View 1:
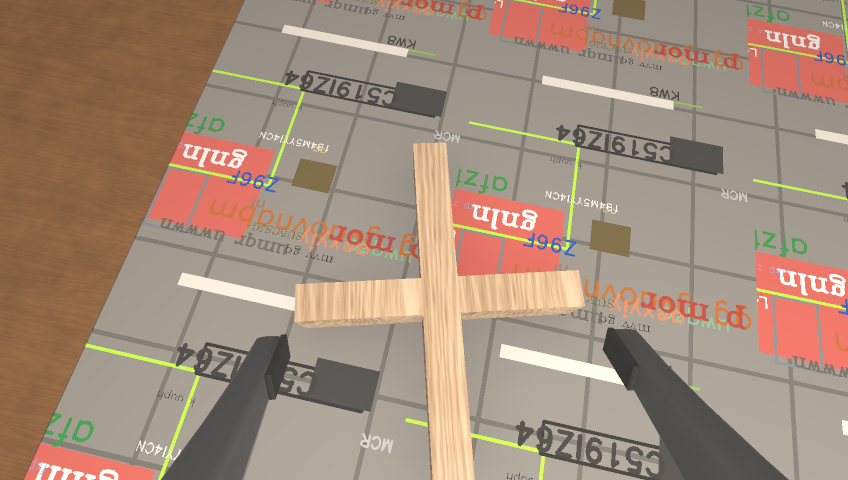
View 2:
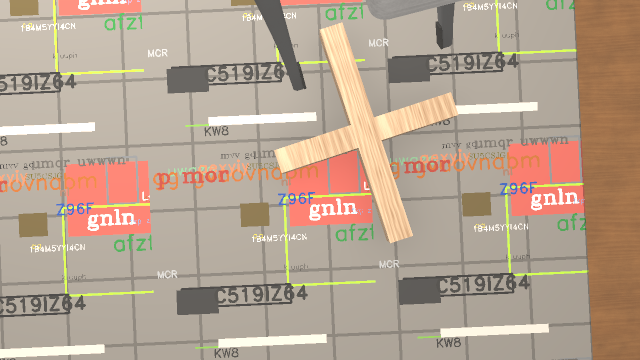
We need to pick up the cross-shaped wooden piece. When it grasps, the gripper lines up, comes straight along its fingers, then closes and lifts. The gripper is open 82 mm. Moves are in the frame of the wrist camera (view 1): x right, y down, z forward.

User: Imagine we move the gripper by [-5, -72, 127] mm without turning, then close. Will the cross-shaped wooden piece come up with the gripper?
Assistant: Yes
